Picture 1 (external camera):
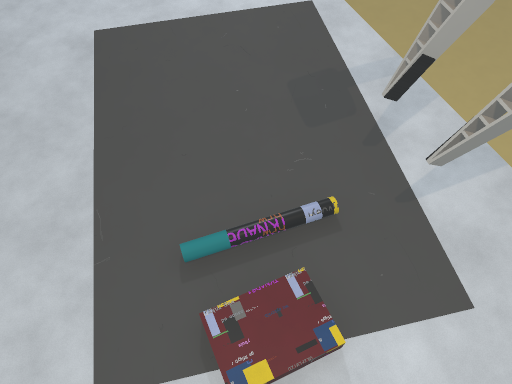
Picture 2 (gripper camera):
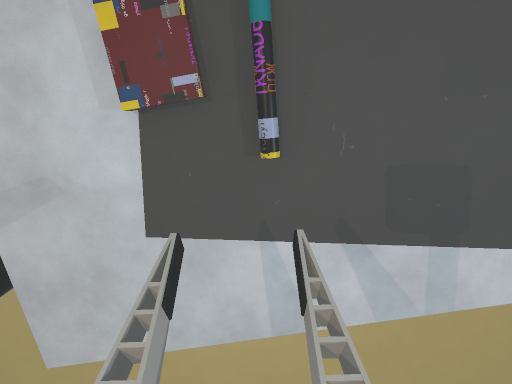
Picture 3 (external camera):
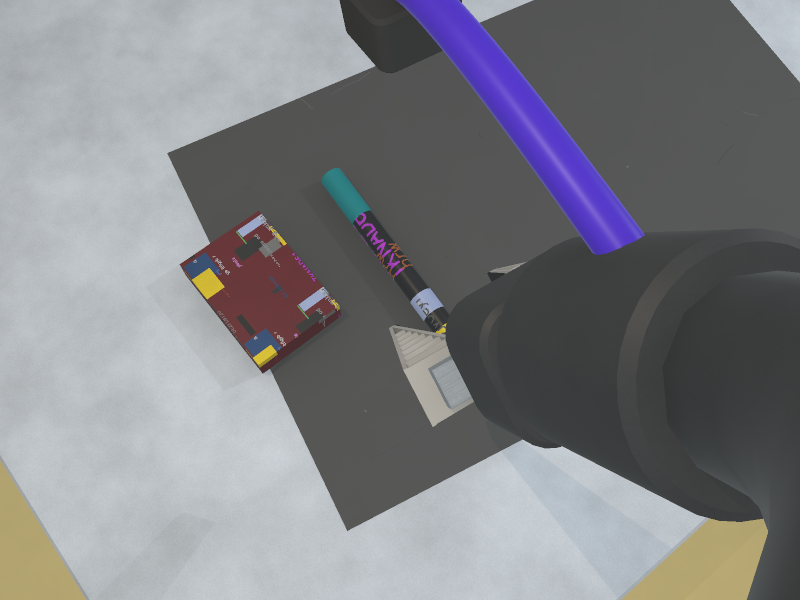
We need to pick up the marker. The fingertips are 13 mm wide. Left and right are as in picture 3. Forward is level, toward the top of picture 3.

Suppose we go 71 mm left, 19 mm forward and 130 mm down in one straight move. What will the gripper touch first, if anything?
The table
